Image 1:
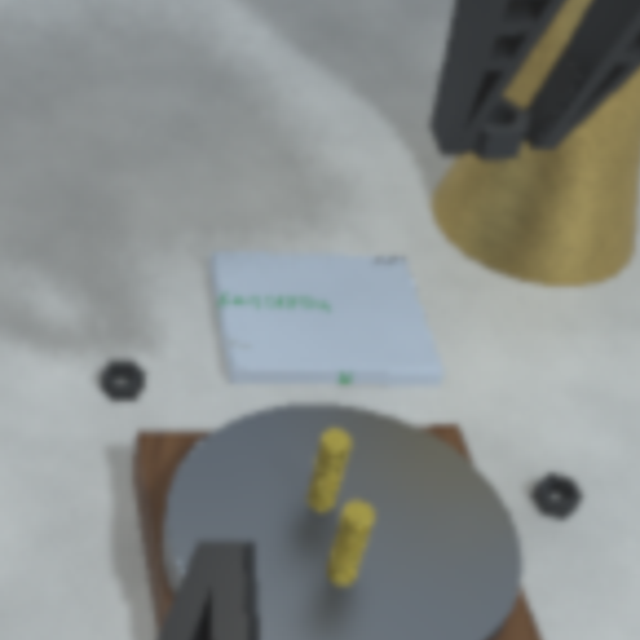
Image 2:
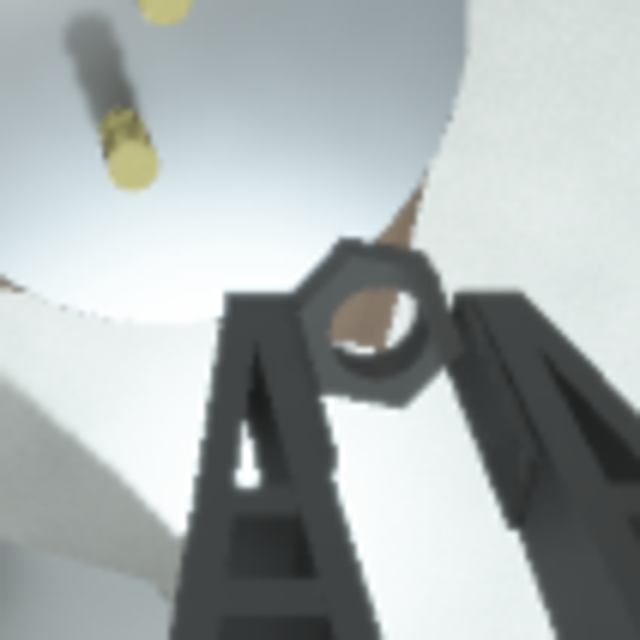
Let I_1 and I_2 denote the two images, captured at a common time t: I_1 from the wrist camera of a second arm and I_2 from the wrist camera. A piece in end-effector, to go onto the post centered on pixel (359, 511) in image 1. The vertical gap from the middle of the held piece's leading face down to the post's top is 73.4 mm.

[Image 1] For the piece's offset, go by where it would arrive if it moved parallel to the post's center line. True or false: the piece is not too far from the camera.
False
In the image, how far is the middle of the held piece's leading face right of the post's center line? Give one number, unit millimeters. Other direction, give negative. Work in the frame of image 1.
2.9
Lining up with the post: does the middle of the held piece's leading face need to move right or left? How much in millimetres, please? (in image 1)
left, 2.9 mm
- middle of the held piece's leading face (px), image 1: (489, 143)
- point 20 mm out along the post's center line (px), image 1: (382, 435)
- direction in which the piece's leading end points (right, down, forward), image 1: [-0.05, 0.69, 0.72]
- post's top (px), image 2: (134, 167)
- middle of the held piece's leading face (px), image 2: (366, 309)
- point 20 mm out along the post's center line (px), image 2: (150, 216)
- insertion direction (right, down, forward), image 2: [0.01, -0.25, 0.97]
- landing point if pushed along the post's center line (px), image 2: (221, 91)
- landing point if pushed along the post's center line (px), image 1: (387, 471)
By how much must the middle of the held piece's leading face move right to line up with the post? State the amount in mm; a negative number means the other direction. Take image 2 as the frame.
-9.5
